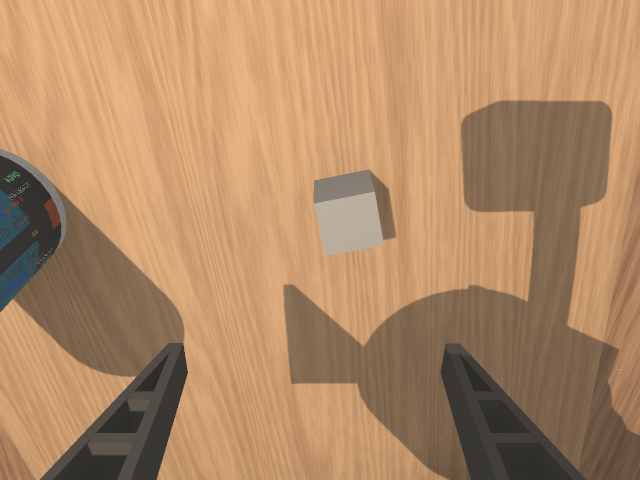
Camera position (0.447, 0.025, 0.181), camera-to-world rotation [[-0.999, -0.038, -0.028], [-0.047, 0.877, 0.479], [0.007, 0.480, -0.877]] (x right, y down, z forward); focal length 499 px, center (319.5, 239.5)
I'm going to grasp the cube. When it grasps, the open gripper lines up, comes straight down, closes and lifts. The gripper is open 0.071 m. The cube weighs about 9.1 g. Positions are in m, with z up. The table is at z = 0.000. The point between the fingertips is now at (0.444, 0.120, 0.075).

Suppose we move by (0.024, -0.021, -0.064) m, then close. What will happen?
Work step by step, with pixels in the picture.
Open fingertips: (155, 191) and (348, 192)
Their height above the table: 0.011 m
Way in: a finger hits the cube at (360, 218).
Answer: A finger hits the cube on the way in.
